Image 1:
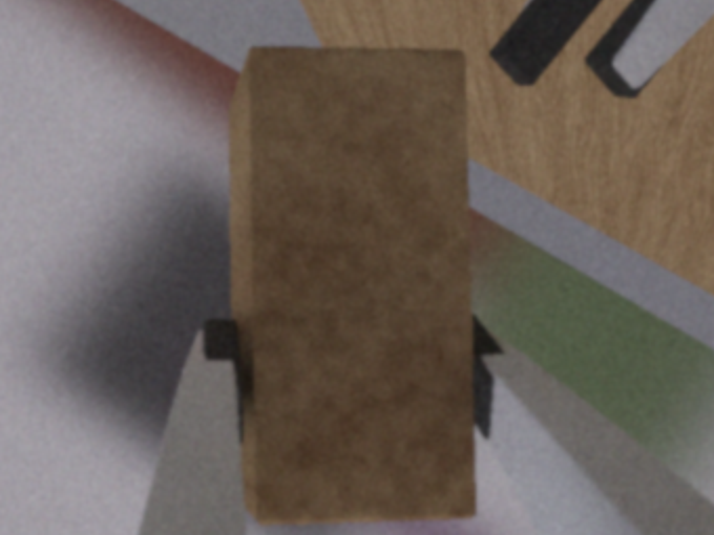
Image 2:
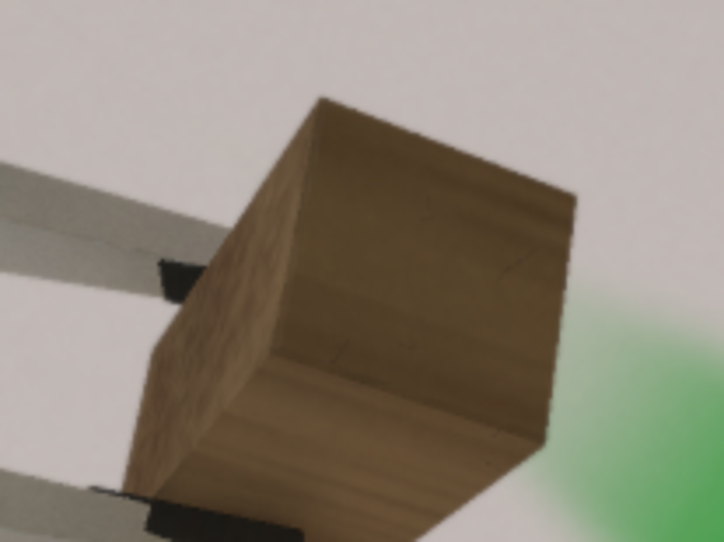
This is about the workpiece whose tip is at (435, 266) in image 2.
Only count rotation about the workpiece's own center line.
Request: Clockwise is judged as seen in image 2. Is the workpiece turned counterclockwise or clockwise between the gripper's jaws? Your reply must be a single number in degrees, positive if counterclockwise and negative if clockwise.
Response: 4.6
